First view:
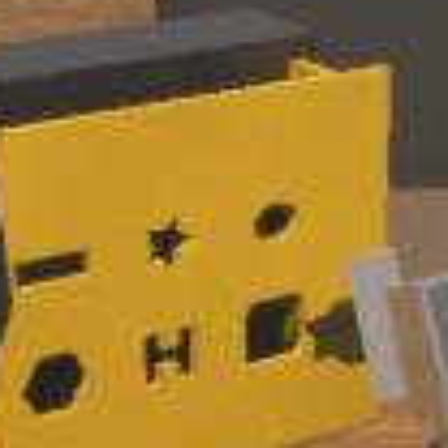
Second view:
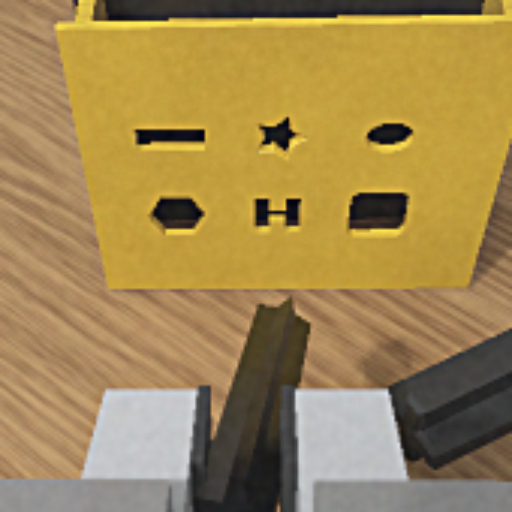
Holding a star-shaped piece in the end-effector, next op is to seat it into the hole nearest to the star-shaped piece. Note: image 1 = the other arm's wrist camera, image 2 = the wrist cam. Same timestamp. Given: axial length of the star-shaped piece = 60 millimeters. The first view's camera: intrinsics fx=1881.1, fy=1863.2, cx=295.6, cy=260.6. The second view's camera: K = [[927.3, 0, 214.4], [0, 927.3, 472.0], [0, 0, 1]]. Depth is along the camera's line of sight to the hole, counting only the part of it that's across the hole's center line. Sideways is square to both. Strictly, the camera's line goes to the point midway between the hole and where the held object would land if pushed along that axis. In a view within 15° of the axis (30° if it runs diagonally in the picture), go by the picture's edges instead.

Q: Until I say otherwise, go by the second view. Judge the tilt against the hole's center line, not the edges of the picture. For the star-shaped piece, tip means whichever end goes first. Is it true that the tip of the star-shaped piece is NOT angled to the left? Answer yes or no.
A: yes
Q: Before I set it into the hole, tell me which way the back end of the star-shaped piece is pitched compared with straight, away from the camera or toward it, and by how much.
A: Toward the camera by 29°
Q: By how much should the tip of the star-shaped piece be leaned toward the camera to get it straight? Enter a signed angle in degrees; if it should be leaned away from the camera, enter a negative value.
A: 29°
